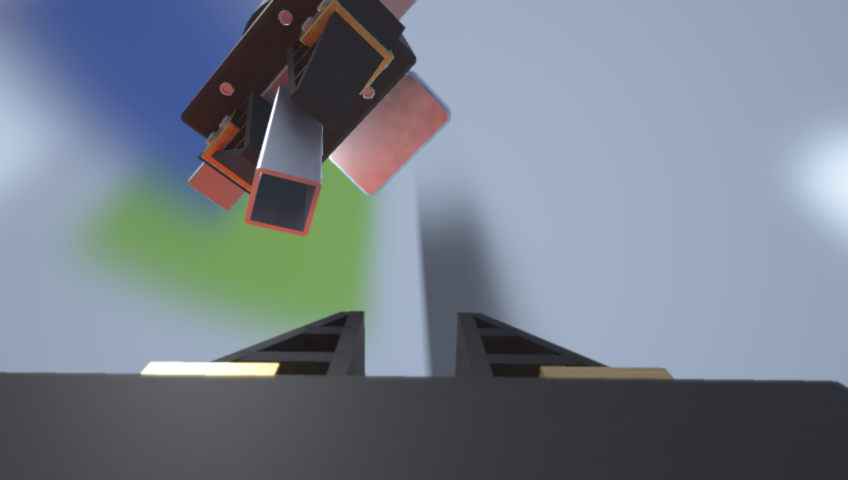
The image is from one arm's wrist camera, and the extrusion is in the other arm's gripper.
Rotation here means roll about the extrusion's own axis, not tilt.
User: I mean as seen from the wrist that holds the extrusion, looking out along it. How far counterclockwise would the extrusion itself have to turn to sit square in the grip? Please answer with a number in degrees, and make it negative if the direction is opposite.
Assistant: 25.4
